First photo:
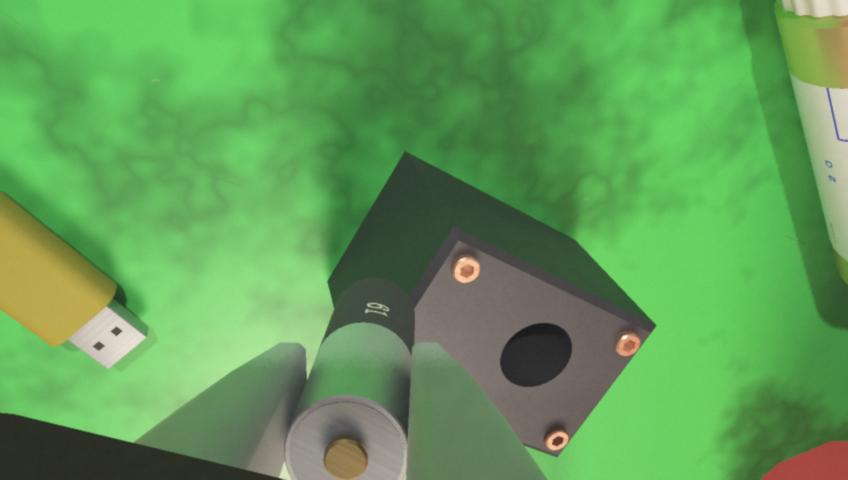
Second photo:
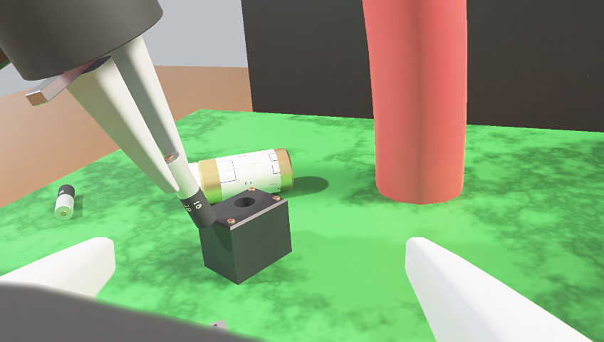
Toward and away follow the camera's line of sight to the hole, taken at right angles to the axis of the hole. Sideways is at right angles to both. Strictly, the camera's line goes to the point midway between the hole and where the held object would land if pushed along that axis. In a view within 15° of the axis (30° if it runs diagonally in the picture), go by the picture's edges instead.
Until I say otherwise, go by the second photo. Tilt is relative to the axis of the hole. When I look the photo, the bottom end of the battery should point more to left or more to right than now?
left
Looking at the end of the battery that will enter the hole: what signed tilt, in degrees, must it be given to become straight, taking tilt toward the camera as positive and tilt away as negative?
7.0°
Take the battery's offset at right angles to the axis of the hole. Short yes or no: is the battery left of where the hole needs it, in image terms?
Yes
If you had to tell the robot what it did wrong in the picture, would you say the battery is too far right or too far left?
I'd say it's too far left.
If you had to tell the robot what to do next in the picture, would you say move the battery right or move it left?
I'd say move it right.
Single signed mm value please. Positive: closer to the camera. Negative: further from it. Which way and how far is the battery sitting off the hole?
24
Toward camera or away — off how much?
24 mm toward the camera.
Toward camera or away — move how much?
24 mm away from the camera.
